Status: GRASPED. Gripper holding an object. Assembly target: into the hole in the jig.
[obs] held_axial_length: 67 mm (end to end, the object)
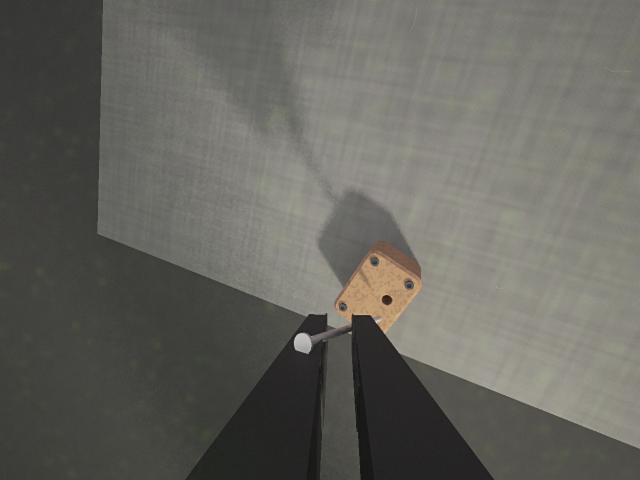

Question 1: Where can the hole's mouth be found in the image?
(386,300)
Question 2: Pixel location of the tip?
(381,317)
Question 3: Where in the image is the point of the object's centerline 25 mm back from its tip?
(361,324)
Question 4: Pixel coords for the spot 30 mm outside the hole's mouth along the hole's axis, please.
(379,328)
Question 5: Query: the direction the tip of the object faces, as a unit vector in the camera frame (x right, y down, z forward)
[0.50, 0.13, 0.86]
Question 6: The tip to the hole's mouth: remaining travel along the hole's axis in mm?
9.1 mm
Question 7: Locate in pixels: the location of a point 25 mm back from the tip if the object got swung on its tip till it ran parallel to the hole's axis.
(373,345)
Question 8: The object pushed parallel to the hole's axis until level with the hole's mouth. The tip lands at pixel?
(383,309)
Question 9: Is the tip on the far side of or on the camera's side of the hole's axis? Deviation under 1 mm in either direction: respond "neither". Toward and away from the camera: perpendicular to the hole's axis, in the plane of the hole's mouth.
Far side
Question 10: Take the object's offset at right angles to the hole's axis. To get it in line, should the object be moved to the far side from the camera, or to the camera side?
To the camera side, 5.5 mm.
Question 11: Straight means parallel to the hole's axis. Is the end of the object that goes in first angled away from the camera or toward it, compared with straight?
away
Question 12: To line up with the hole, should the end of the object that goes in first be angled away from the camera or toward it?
toward
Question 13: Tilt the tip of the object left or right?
Left
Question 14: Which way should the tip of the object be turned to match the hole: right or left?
Left
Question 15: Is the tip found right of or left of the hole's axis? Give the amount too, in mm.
0.3 mm left
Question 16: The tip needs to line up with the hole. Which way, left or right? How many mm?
0.3 mm right
